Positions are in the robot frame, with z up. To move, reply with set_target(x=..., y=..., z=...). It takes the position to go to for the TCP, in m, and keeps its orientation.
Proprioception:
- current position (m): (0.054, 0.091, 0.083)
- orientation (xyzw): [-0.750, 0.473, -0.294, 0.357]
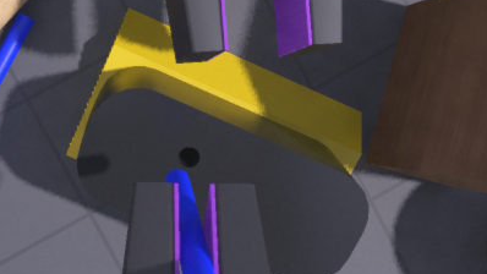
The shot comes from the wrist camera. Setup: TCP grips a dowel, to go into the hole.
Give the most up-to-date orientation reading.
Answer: [-0.750, 0.473, -0.294, 0.357]
